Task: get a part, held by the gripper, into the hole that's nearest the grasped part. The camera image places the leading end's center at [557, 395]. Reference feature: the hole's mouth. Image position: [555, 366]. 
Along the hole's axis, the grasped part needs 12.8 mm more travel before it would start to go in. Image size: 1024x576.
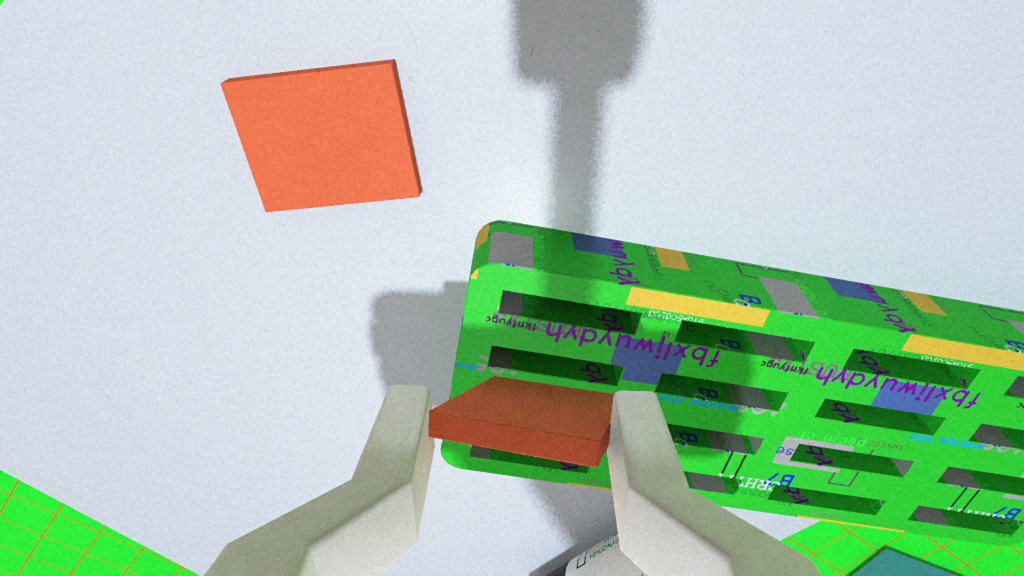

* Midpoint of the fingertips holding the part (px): [521, 422]
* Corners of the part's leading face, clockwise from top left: [494, 375], [625, 395], [623, 415], [492, 395]
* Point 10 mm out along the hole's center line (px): [556, 388]
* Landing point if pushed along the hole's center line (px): [556, 367]

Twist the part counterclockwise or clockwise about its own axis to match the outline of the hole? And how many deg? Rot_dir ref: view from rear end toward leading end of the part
Clockwise, 10°

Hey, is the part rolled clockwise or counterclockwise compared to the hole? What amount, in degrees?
Counterclockwise, 10°

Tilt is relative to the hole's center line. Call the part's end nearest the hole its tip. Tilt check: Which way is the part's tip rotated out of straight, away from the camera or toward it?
The tip is rotated 30° away from the camera.

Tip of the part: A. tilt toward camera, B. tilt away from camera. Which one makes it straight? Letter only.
A

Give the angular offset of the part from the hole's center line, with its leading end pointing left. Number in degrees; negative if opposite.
-13

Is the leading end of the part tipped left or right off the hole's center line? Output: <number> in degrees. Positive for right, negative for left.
13
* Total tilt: 33°
